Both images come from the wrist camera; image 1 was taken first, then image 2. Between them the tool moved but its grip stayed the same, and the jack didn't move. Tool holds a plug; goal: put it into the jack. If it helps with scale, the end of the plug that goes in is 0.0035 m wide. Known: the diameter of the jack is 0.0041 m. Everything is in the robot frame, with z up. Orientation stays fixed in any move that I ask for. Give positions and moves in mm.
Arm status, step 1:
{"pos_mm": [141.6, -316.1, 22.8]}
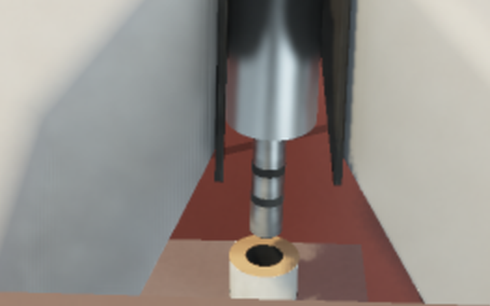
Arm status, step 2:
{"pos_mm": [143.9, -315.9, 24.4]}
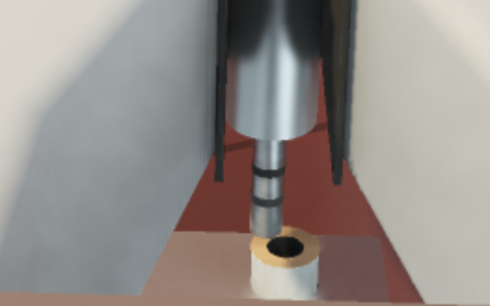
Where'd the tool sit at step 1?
[141.6, -316.1, 22.8]
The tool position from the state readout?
[143.9, -315.9, 24.4]
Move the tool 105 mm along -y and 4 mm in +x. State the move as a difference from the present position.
[4.0, -105.0, 0.0]
